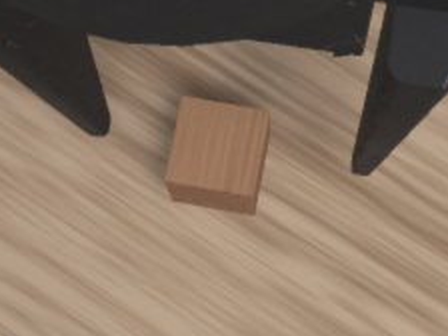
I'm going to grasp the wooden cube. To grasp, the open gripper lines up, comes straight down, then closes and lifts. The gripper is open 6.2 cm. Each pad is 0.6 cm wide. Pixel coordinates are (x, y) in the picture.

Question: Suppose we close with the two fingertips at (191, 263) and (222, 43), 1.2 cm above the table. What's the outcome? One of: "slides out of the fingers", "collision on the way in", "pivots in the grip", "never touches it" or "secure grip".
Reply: secure grip
